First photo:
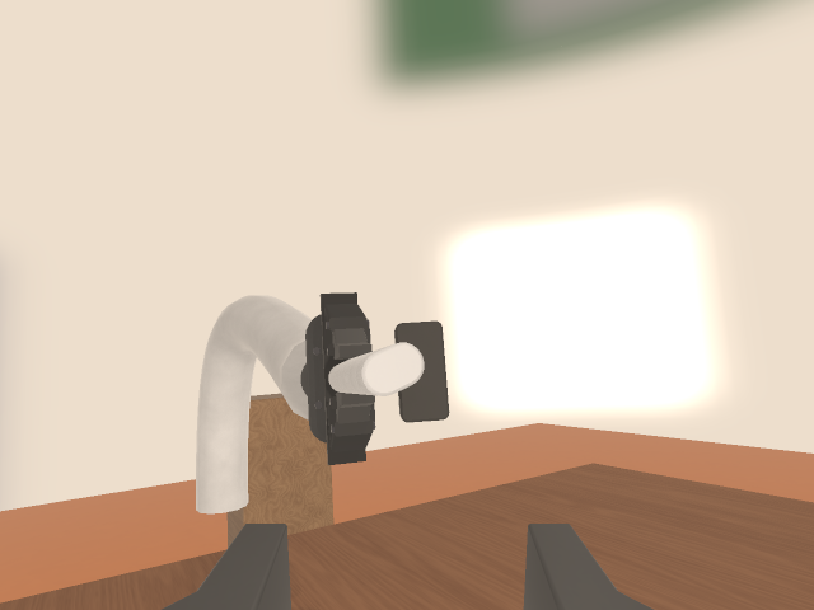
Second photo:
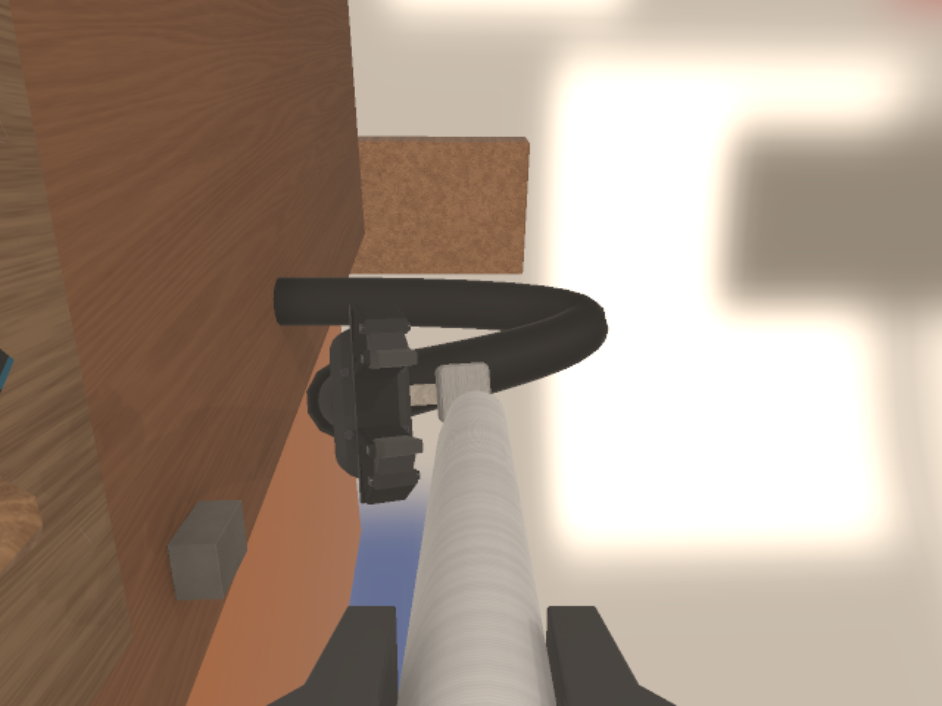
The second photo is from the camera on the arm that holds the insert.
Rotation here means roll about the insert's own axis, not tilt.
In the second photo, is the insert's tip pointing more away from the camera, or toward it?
Away
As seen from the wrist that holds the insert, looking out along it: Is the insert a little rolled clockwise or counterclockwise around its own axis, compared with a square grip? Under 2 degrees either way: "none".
Clockwise
